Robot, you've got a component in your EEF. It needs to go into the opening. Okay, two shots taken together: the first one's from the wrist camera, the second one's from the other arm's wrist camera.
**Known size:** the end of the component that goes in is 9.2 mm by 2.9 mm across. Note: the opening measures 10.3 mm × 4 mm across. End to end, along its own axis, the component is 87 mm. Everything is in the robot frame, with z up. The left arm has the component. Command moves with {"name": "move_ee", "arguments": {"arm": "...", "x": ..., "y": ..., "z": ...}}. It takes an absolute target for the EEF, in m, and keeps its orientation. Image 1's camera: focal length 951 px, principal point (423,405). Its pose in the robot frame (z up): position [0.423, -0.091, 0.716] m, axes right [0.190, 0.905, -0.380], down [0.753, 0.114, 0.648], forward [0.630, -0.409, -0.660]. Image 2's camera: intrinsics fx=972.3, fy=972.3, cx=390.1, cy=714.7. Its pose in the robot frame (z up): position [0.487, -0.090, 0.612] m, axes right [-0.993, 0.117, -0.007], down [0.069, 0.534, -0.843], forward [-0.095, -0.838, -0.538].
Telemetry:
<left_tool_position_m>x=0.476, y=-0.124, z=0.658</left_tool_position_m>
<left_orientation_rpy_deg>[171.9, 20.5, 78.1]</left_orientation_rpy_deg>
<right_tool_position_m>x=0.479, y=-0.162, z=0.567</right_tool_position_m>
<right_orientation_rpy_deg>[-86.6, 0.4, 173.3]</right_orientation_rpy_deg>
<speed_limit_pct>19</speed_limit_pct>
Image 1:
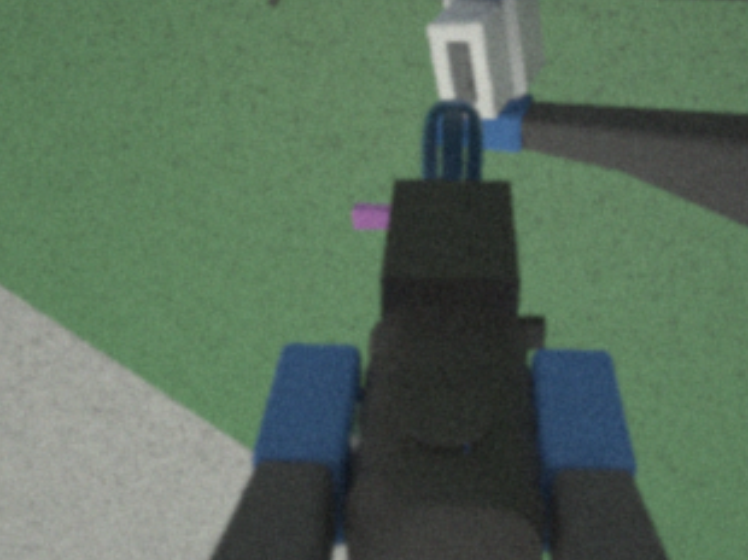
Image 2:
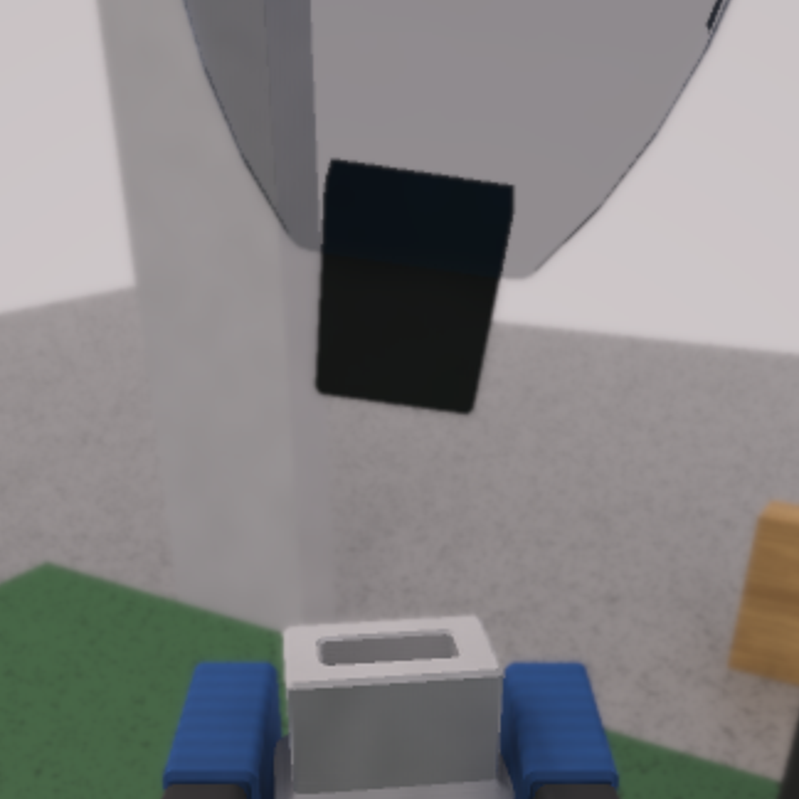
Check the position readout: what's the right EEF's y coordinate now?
-0.162 m

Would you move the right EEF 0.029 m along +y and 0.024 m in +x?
{"name": "move_ee", "arguments": {"arm": "right", "x": 0.503, "y": -0.133, "z": 0.567}}

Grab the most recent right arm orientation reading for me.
[-86.6, 0.4, 173.3]

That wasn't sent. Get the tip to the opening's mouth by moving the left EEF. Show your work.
Now at x=0.476, y=-0.124, z=0.658
Move by x=0.000, y=-0.006, z=-0.020
x: 0.476 + 0.000 = 0.476
y: -0.124 - 0.006 = -0.130
z: 0.658 - 0.020 = 0.638
Final answer: {"name": "move_ee", "arguments": {"arm": "left", "x": 0.476, "y": -0.130, "z": 0.638}}
